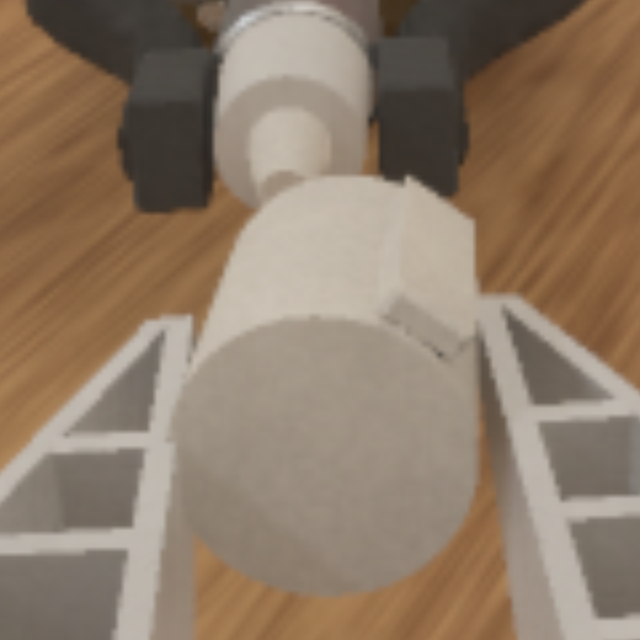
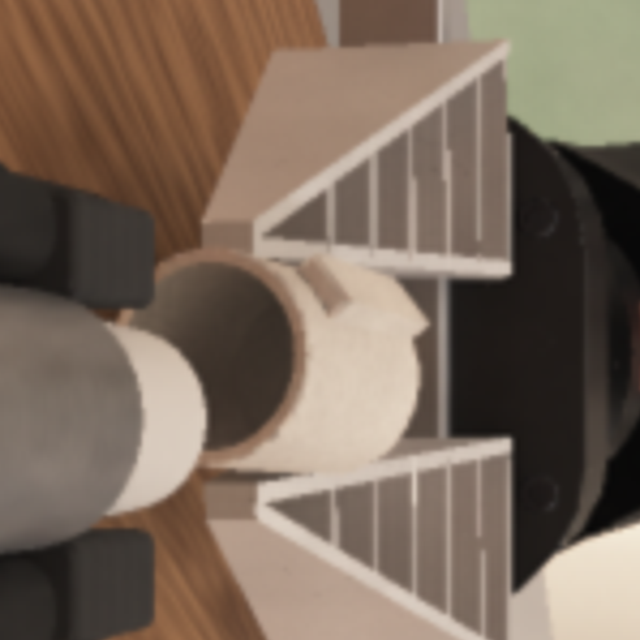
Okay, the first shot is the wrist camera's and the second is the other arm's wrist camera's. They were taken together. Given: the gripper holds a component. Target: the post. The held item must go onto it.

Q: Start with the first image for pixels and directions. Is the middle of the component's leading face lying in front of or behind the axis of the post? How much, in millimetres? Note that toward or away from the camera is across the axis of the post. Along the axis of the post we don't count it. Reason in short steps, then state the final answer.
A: The first image: leading end at (350, 293), post at (284, 195)
The second image: leading end at (206, 356), post at (171, 419)
Let g be the gap along the axis, d the offset away from the first image's camera, and s the offset to the right in the first image
s ≈ 5.5 mm
In the first image it looks 6.7 mm out along the axis: 0.38 g + 0.92 d - 0.05 s = 6.7
In the second image it looks 2.9 mm out along the axis: 0.34 g - 0.93 d - 0.1 s = 2.9
Solving: g = 14.5 mm, d = 1.6 mm
Answer: 1.6 mm behind
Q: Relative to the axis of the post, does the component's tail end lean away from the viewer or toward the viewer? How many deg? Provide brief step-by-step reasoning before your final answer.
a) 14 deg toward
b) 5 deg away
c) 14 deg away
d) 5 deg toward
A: If it were straight, the component would be seen about 26° from end-on
It's seen about 21° from end-on
Its tail end leans 26 - 21 = 5° toward the viewer, so its leading end points away from the viewer
Answer: d
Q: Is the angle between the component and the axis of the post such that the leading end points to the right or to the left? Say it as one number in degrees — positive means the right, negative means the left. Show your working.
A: Leading end at (350, 293)
20 mm back along its center line: (330, 405)
If it were straight, that would be at (349, 429)
The difference has a component of 19.6 px to the left
At about 15.72 px/mm, that's 19.6 / 15.72 = 1.2 mm
Its tail end leans asin(1.2 / 20) = 3° that way, so its leading end points to the right
Answer: 3
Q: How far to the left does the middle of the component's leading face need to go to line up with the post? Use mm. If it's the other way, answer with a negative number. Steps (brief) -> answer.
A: Leading end at (350, 293), post at (284, 195)
Gap along the axis ≈ 14.4 mm
Pushed straight on, it lands at (350, 216)
Its miss has a component of 67.4 px to the right
Scale that way ≈ 12.28 px/mm
Offset = 67.4 / 12.28 = 5.5 mm
Answer: 5.5
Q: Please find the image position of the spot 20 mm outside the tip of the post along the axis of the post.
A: (273, 303)
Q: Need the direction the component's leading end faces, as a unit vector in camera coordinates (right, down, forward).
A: [0.09, -0.41, 0.91]
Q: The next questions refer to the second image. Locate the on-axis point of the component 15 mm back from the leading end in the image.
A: (274, 369)
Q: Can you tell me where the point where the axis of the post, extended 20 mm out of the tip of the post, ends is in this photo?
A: (251, 419)
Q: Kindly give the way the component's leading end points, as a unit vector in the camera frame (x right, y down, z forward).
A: [-0.42, -0.05, -0.91]
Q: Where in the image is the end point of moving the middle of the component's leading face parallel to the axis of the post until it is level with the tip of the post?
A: (145, 351)
